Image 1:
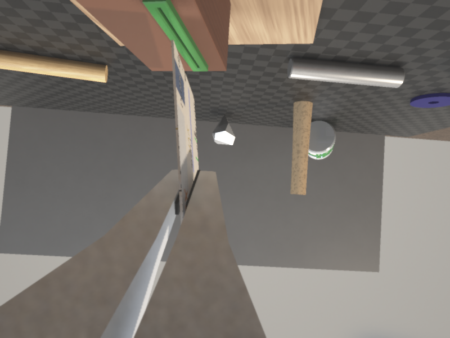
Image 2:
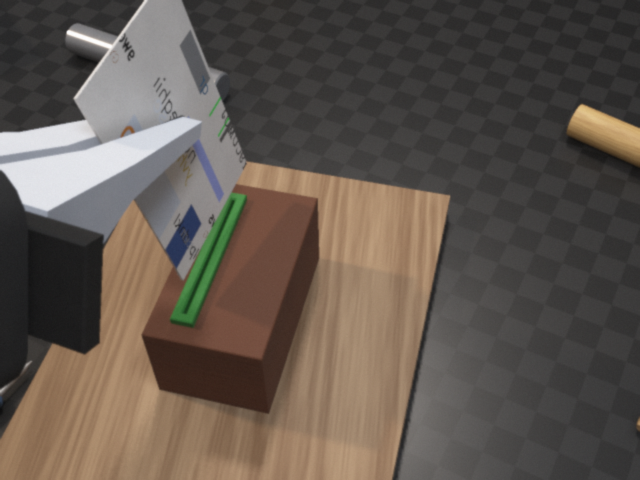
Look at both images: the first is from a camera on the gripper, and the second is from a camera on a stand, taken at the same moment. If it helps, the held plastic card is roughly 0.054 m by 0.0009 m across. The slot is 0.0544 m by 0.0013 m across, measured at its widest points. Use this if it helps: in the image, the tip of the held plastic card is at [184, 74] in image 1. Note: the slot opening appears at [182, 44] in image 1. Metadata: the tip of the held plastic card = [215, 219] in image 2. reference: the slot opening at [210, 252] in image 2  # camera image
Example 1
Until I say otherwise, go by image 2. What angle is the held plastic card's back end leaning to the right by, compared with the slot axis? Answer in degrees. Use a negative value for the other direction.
-11
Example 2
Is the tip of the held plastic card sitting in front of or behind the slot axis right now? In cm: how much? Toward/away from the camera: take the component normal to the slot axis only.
0.66 cm behind
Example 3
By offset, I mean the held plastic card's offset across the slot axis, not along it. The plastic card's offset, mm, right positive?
3.9 mm
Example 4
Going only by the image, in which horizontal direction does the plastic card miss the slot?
Rightward
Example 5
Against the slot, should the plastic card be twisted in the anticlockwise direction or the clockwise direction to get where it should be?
anticlockwise
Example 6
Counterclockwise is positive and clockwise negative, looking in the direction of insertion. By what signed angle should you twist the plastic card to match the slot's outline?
+8°
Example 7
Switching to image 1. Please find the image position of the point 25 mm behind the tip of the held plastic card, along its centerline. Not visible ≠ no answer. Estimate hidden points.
[187, 127]
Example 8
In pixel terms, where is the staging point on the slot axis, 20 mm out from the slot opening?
[178, 91]
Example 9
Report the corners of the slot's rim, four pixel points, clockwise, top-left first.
[157, 10], [160, 10], [199, 68], [196, 68]
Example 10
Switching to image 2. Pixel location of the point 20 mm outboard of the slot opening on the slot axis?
[203, 215]
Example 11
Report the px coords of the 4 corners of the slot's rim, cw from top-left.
[231, 200], [234, 201], [187, 310], [183, 309]
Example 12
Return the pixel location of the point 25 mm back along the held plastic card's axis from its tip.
[193, 173]
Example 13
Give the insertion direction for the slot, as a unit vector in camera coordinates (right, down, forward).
[0.02, 0.64, 0.76]
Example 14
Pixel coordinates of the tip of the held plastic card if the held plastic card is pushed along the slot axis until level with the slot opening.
[218, 237]
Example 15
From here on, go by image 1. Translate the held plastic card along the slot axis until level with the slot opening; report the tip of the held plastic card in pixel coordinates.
[186, 52]
